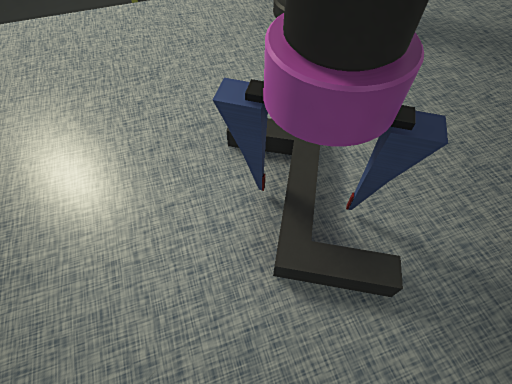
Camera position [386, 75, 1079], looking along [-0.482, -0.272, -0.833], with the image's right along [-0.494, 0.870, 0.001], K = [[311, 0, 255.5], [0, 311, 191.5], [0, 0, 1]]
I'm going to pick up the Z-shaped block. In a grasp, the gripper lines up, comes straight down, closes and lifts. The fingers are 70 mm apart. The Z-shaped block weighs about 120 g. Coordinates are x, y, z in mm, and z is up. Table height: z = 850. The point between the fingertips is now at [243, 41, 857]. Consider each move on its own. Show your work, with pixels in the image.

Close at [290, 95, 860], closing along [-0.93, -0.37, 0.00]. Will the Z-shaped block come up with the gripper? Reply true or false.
Open fingertips: [346, 326] and [344, 231]
Their height above the table: 10 mm
Way in: clear.
The fingers overlap it by 11 mm from their tips.
Width at the pads: 23 mm
Once gripped, the pads press on it head-on.
Weight: about 120 g
Center of mass: [300, 192], 74 mm horizontally from the middle of where it's gripped
The pads can hold that.
Answer: true

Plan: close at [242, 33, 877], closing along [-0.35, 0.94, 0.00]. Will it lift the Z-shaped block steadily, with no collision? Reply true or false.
Open fingertips: [255, 174] and [342, 185]
Their height above the table: 27 mm
Way in: clear.
Between the pads: nothing. They close 6 mm short of it.
Answer: false
